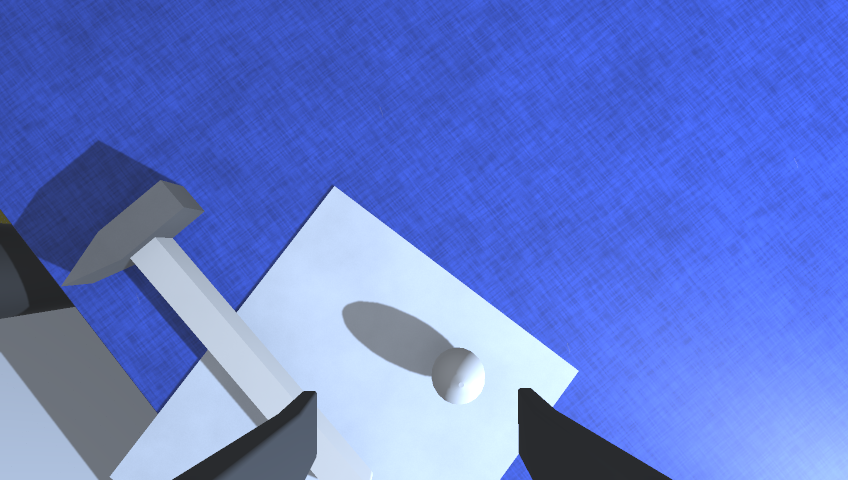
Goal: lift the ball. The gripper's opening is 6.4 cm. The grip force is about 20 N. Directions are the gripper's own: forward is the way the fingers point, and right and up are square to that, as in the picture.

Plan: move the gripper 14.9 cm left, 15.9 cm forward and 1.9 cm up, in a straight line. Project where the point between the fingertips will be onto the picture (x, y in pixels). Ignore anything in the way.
[216, 300]

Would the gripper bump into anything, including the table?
Yes
